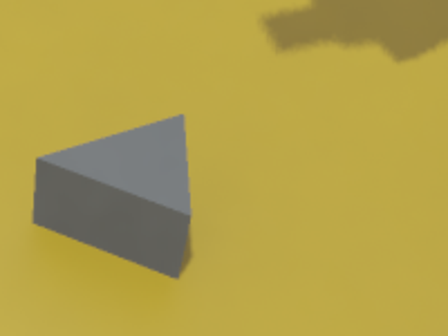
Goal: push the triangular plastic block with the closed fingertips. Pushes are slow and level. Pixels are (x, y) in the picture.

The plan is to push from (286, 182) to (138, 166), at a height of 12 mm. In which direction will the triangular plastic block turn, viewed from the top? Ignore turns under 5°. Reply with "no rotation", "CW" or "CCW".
CCW
